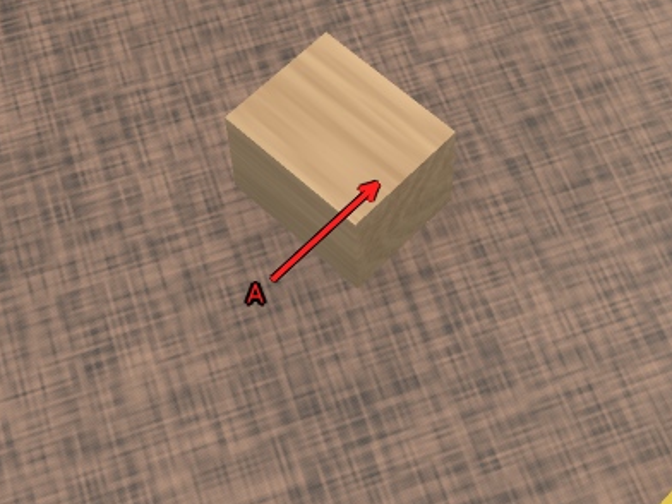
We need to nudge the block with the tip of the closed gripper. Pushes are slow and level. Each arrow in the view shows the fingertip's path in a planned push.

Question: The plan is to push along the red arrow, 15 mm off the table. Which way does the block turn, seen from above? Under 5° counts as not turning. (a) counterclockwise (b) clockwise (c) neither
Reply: a
